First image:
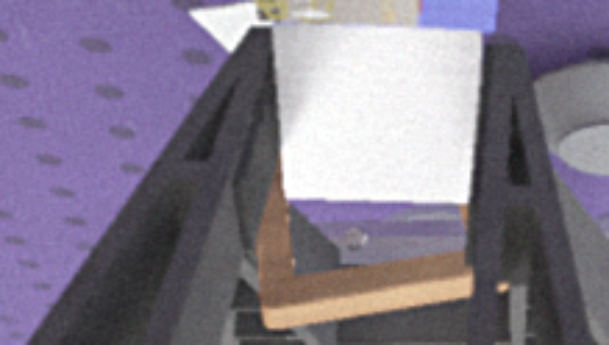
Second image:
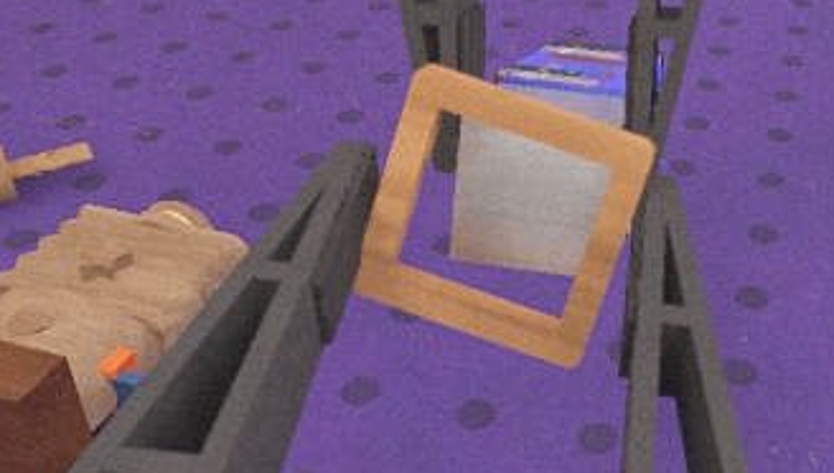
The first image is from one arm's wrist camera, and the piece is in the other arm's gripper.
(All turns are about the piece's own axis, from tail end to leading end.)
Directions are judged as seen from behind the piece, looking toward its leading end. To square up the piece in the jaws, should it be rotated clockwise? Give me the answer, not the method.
No
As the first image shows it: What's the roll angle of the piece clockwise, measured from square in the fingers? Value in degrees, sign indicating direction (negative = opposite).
-13
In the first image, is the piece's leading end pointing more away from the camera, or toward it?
Toward
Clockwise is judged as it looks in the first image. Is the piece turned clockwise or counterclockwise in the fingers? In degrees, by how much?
13 deg counterclockwise
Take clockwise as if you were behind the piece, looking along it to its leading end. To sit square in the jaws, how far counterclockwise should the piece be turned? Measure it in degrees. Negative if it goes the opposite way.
+13
